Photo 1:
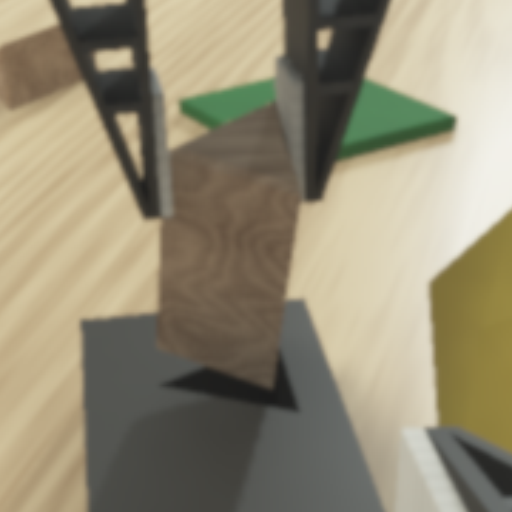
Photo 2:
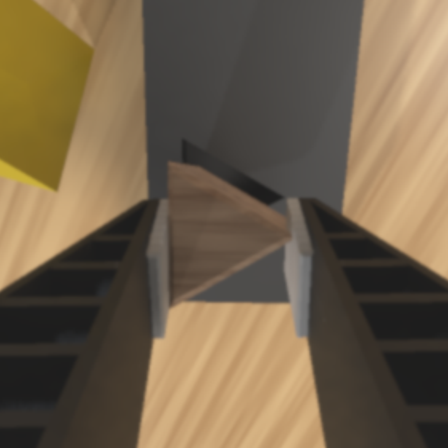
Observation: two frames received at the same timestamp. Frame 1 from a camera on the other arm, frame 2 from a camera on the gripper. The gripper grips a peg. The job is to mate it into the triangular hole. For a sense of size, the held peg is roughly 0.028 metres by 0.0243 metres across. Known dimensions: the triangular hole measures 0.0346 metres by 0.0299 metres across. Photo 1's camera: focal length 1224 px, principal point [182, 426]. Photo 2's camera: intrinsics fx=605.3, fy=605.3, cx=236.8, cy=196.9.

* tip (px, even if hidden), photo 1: [226, 346]
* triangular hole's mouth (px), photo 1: [244, 377]
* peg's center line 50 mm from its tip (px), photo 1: [243, 179]
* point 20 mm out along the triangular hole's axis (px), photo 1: [241, 298]
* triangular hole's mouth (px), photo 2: [216, 196]
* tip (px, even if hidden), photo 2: [228, 216]
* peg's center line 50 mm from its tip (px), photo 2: [214, 232]
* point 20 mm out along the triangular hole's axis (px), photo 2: [215, 225]
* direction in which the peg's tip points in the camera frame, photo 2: [0.04, -0.03, 1.00]
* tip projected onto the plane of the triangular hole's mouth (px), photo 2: [228, 207]
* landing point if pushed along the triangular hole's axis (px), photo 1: [227, 370]

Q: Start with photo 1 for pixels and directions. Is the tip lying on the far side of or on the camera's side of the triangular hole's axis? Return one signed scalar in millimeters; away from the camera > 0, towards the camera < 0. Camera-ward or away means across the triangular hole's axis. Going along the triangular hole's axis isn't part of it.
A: +3.3

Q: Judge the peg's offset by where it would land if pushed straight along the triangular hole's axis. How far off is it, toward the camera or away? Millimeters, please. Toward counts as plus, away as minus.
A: -3.3 mm

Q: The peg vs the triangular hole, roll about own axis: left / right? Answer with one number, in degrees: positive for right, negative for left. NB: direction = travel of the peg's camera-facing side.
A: +2

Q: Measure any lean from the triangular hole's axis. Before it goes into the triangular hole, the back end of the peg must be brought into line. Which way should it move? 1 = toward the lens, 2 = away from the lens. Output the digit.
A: 2

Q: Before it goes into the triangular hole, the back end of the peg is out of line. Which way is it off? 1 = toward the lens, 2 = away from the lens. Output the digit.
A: 1
